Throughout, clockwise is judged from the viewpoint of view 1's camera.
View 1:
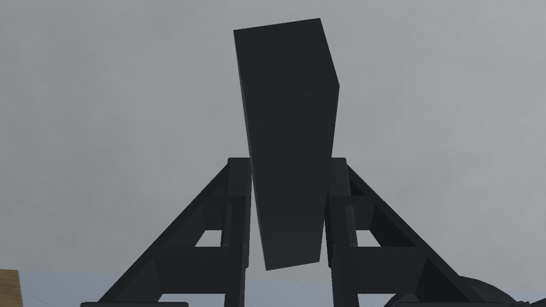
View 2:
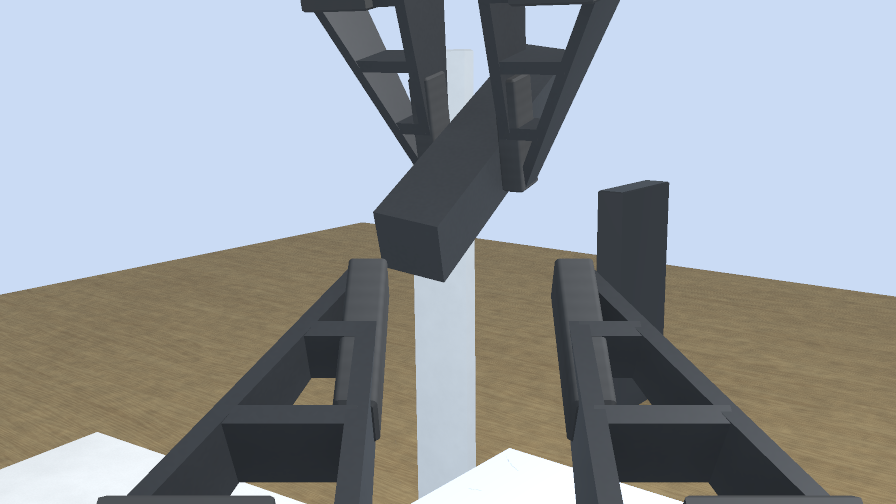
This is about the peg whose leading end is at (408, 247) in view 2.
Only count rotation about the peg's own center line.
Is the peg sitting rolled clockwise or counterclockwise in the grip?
counterclockwise
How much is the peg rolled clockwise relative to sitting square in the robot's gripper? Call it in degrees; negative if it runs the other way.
-9
